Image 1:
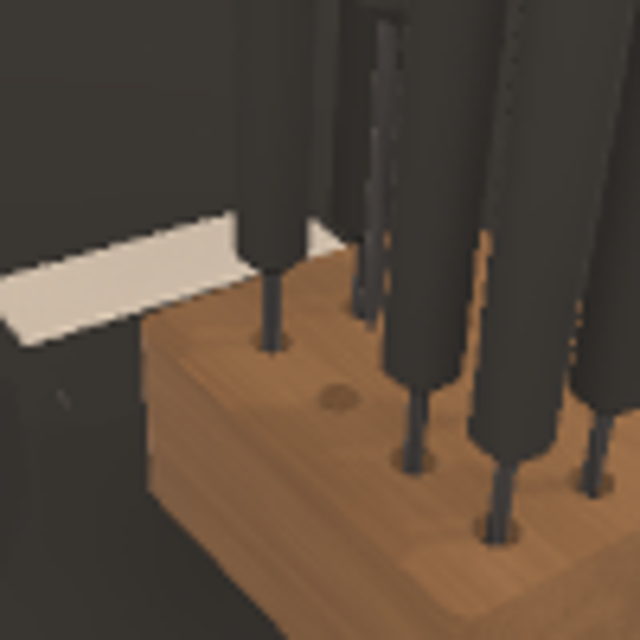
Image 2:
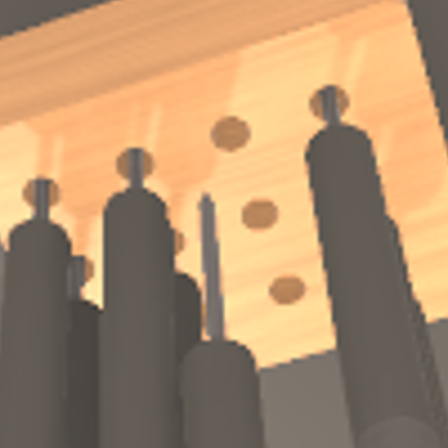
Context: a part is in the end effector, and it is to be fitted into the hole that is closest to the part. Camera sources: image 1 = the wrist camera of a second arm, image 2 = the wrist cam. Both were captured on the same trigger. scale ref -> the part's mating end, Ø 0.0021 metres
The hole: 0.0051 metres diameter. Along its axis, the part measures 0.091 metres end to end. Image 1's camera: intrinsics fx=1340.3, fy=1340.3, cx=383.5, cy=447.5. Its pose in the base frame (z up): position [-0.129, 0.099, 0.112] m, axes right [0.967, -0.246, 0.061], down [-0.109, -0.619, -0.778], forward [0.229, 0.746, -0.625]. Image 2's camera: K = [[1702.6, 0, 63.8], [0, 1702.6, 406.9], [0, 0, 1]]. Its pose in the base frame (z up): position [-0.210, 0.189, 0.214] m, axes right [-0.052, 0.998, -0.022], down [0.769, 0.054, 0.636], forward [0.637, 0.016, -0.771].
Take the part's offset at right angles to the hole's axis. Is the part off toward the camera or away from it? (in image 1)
toward

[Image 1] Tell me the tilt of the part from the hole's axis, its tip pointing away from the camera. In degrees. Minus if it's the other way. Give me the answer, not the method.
0.0

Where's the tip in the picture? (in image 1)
(370, 333)

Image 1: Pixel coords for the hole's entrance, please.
(338, 397)

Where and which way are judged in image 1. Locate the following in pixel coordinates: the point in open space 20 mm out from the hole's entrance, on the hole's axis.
(346, 235)

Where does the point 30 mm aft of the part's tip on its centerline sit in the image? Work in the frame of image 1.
(389, 49)

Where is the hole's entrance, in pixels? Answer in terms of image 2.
(230, 134)

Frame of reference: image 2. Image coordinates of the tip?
(205, 191)

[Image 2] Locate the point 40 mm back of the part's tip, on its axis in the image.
(221, 397)

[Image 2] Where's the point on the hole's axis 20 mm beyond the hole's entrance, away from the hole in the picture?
(239, 221)

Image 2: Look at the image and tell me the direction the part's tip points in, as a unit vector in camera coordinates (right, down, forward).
[0.02, -0.64, 0.77]

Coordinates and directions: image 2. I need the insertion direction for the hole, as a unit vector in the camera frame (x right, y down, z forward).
[0.02, -0.64, 0.77]

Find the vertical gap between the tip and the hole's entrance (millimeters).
10 mm

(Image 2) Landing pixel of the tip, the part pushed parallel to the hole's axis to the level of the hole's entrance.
(202, 147)

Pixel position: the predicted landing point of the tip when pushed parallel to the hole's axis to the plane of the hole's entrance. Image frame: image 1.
(365, 414)

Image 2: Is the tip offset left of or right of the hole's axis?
Left

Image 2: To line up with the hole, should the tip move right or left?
Right
